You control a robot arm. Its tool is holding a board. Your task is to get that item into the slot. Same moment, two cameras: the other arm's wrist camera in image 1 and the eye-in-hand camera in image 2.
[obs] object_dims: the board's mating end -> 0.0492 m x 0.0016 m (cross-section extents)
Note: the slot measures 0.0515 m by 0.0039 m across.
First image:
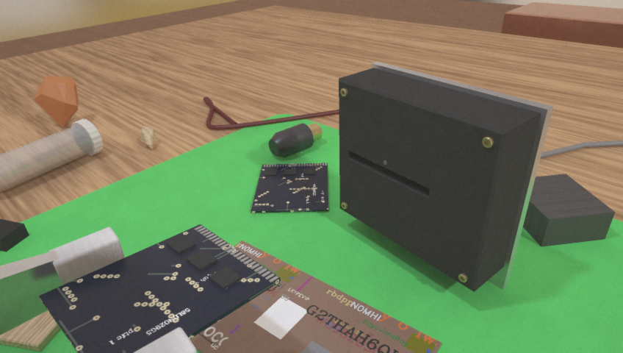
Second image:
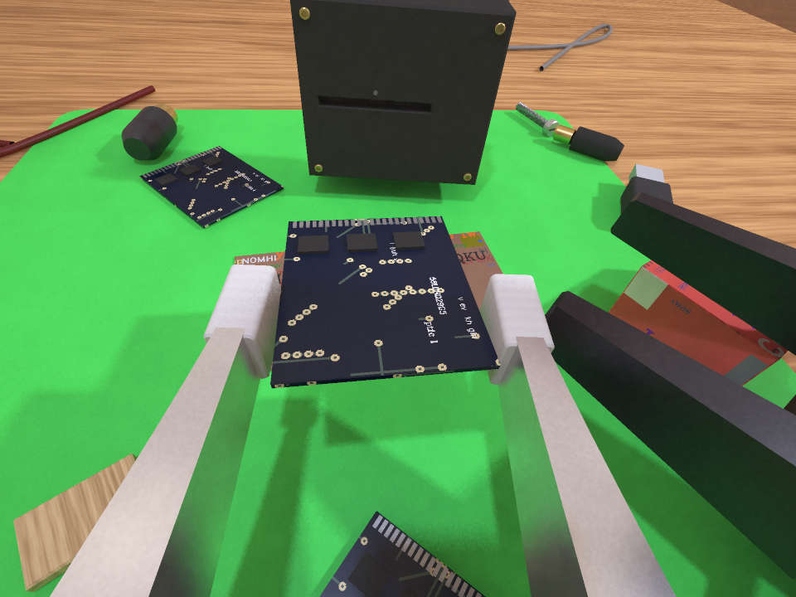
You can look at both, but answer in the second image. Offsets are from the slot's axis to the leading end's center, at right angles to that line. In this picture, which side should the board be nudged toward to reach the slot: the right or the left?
It should be nudged toward the left.
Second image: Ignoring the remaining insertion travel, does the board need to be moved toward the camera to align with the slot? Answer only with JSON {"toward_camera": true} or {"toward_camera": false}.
{"toward_camera": true}
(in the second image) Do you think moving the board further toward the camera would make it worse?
No
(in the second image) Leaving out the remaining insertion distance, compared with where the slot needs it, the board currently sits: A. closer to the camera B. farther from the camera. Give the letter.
B
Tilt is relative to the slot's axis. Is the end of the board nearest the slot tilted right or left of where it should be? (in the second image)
left
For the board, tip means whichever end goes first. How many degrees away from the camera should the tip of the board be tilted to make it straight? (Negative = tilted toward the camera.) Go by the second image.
-6°
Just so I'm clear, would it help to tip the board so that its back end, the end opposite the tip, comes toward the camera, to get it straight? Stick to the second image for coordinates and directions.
No
